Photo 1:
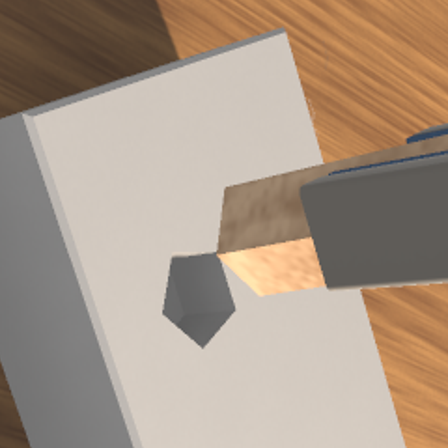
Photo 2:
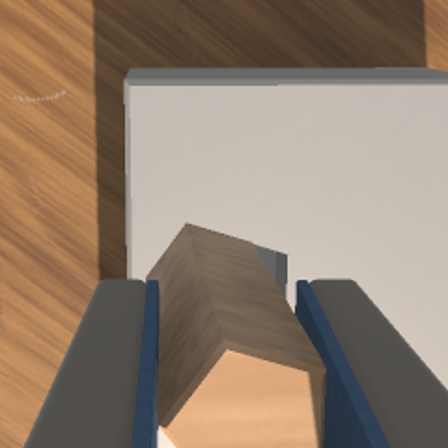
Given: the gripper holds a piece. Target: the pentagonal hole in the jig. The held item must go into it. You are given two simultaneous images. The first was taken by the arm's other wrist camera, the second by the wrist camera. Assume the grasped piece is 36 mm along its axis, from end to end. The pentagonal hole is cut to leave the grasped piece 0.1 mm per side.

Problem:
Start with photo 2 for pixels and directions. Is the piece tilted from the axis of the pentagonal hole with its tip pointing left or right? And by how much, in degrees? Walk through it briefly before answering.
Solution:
Tip at [203, 275]
30 mm back along its center line: [240, 387]
If it were straight, that would be at [223, 394]
The difference has a component of 17.4 px right
At about 11.55 px/mm, that's 17.4 / 11.55 = 1.5 mm
Its back end leans asin(1.5 / 30) = 3° that way, so its tip points left
=> left, 3°

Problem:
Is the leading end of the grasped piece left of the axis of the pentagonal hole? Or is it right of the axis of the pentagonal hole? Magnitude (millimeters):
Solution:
left, 5.7 mm

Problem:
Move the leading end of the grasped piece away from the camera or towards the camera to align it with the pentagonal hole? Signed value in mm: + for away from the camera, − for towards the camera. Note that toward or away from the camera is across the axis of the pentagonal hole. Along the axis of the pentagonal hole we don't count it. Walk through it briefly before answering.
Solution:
Photo 2: tip at [203, 275], pentagonal hole at [248, 282]
Photo 1: tip at [250, 237], pentagonal hole at [198, 295]
Let g be the gap along the axis, d the offset away from photo 2's camera, and s the offset to the right in photo 2
s ≈ -5.7 mm
In photo 2 it looks -2.5 mm out along the axis: 0.37 g + 0.93 d + 0.06 s = -2.5
In photo 1 it looks 7.1 mm out along the axis: 0.69 g + 0.36 d + 0.63 s = 7.1
Solving: g = 21.1 mm, d = -10.7 mm
=> 10.7
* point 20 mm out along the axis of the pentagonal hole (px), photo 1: [305, 282]
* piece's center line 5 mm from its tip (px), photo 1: [281, 231]
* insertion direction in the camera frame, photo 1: [-0.67, 0.06, 0.74]
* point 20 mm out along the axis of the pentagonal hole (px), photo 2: [265, 336]
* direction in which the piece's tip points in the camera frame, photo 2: [-0.06, -0.19, 0.98]
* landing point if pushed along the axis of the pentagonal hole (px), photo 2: [195, 228]
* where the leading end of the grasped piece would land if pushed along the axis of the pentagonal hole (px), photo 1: [139, 254]

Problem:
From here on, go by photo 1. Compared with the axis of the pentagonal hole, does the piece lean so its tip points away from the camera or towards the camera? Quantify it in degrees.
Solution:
towards, 2°

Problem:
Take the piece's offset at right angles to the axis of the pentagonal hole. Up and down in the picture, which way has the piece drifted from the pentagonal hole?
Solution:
Up

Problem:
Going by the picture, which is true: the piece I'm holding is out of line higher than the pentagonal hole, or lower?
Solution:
higher

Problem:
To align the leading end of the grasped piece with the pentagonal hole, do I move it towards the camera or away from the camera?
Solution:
away

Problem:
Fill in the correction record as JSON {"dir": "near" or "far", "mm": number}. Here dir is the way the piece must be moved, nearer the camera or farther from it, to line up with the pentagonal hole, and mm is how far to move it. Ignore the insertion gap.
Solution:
{"dir": "far", "mm": 10.0}
